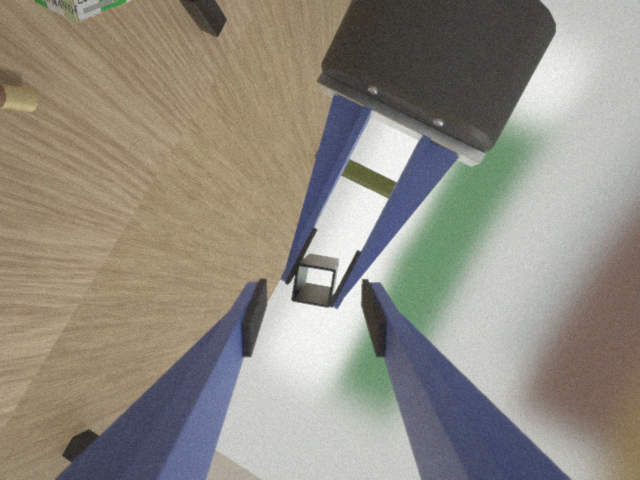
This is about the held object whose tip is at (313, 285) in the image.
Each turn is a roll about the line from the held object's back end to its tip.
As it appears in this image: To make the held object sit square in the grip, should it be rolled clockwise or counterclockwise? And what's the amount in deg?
Clockwise, 18°
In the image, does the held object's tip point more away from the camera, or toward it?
Toward
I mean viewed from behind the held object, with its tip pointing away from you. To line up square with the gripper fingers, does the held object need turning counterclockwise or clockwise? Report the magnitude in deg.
Counterclockwise, 18°
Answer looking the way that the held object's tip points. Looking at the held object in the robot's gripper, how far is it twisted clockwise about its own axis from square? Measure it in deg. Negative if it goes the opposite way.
18
